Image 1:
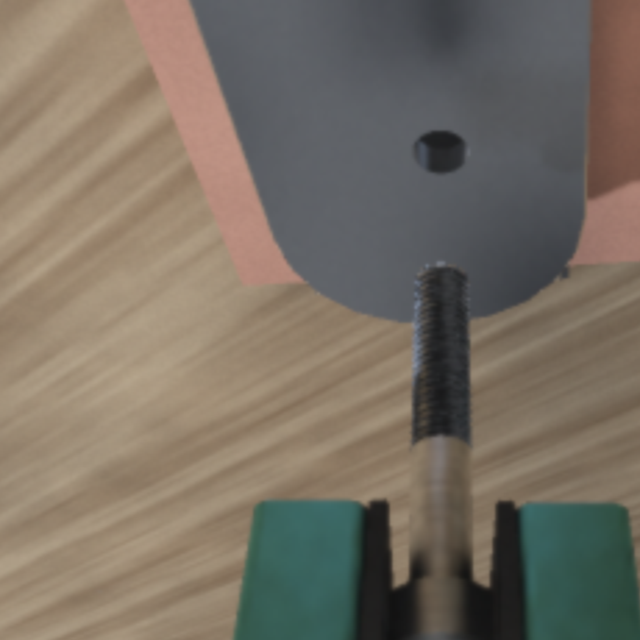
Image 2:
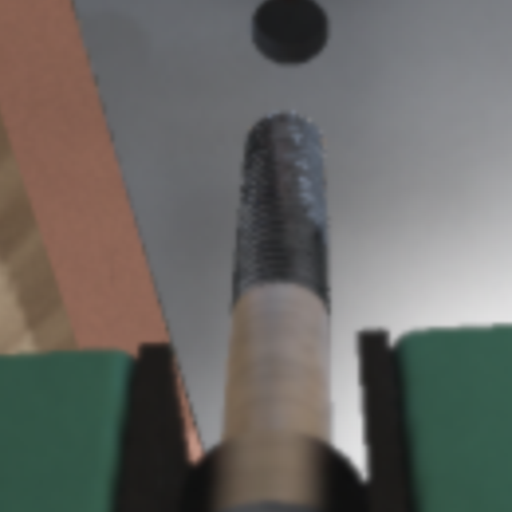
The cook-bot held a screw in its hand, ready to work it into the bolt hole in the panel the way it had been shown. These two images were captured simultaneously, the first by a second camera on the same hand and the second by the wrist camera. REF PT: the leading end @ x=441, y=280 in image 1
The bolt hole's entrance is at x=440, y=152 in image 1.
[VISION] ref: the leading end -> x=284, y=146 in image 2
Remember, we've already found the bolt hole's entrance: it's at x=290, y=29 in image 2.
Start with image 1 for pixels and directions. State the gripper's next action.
It's lined up and straight, so guide it straight in.
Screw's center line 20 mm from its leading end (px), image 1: x=441, y=436
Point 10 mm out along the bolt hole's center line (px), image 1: x=439, y=212
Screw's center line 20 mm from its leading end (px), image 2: x=280, y=305
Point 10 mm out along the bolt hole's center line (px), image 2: x=289, y=80
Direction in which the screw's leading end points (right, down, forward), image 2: [0.02, -0.51, 0.86]
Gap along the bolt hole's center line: 20 mm
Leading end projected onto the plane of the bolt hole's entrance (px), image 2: x=286, y=31
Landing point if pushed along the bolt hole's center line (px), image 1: x=442, y=151

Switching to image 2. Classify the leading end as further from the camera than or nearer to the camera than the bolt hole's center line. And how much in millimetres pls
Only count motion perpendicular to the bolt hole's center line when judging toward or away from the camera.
0 mm
